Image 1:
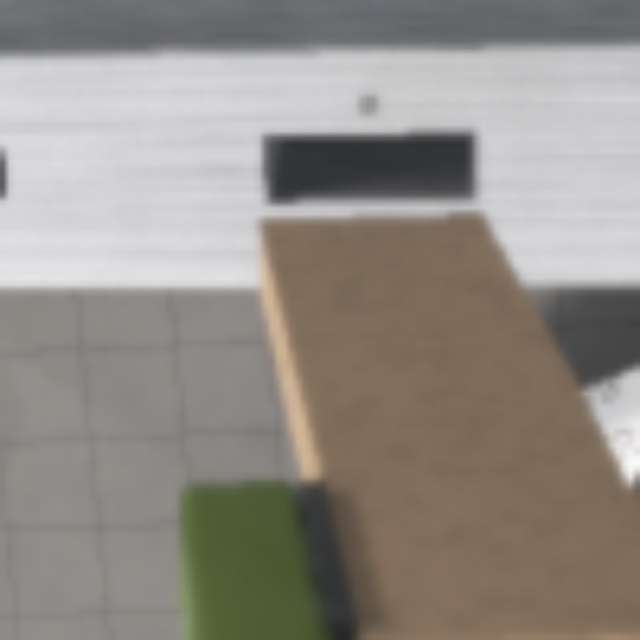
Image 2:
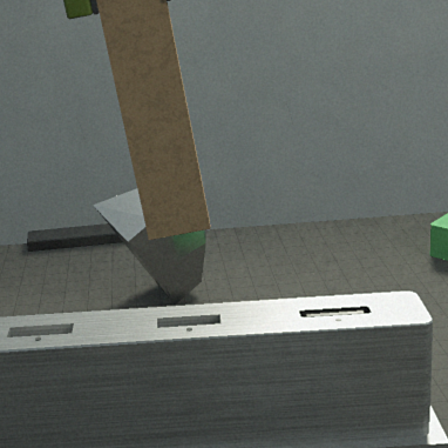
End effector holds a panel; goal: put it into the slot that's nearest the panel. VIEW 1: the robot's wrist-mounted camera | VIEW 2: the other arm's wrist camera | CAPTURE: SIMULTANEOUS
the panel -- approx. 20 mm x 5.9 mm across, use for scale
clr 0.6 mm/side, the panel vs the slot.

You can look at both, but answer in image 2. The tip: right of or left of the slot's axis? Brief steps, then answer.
Tip at (179, 231), slot at (188, 320)
Gap along the axis ≈ 32.2 mm
Pushed straight in, it lands at (184, 322)
Its miss has a component of 4.2 px left
Scale that way ≈ 3.03 px/mm
Offset = 4.2 / 3.03 = 1.4 mm
Final answer: left
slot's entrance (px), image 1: (369, 167)
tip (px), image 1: (370, 247)
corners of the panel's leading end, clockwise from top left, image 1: (257, 218), (482, 211), (482, 275), (258, 282)
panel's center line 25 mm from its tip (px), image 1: (400, 325)
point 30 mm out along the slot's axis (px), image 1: (355, 250)
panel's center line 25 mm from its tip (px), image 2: (164, 157)
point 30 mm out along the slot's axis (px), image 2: (184, 236)
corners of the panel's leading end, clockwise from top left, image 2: (149, 233), (210, 222), (210, 229), (148, 240)
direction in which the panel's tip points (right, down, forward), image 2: [0.17, 0.94, 0.31]
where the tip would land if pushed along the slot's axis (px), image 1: (383, 159)
